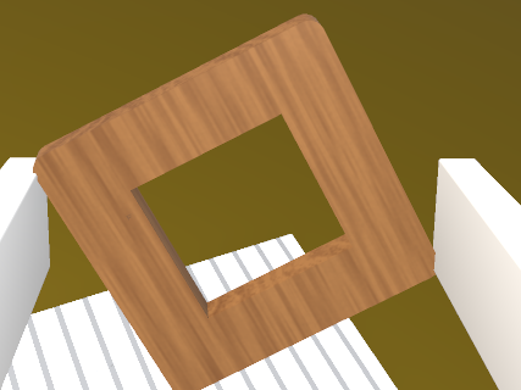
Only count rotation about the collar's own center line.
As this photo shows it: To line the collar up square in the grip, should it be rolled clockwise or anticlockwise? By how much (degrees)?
clockwise, 28 deg

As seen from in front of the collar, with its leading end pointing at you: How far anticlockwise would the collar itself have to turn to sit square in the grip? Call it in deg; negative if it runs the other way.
28
